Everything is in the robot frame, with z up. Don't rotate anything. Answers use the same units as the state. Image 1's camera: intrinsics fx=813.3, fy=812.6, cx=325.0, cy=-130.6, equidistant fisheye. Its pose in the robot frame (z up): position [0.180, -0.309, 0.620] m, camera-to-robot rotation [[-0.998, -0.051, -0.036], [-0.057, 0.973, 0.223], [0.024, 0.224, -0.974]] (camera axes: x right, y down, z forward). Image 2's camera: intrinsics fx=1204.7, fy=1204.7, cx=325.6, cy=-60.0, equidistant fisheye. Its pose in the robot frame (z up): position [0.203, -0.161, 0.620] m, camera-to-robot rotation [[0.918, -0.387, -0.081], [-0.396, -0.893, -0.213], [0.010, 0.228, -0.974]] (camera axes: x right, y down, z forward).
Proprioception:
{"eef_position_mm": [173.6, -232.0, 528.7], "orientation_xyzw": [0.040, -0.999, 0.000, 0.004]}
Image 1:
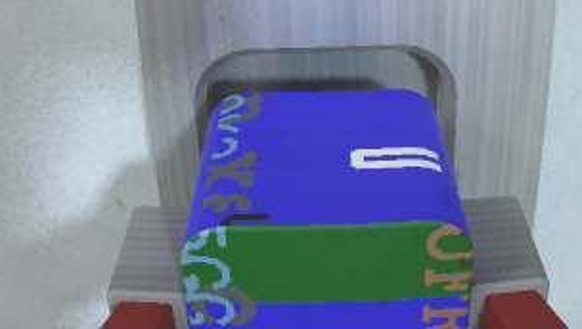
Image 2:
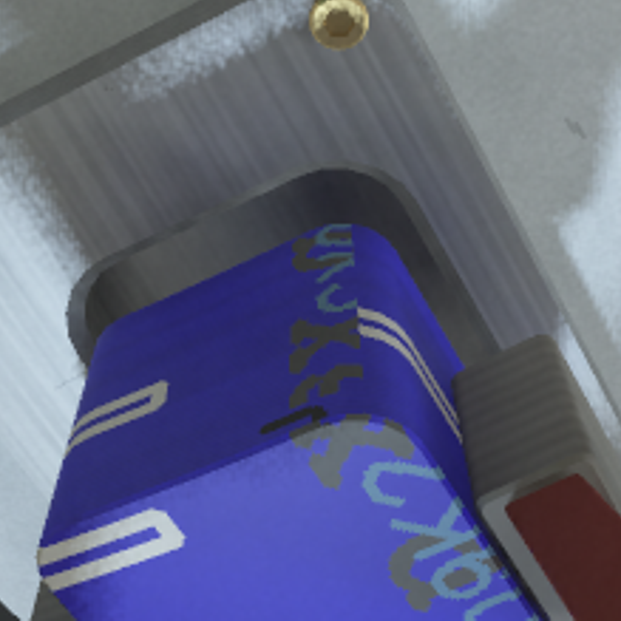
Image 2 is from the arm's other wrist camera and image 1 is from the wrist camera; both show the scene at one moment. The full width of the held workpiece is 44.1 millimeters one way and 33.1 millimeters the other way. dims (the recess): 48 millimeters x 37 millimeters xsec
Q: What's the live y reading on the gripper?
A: -232.0

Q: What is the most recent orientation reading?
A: [0.040, -0.999, 0.000, 0.004]

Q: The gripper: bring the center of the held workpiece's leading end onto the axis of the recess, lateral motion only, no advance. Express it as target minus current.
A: [-0.6, 0.0, 0.0]
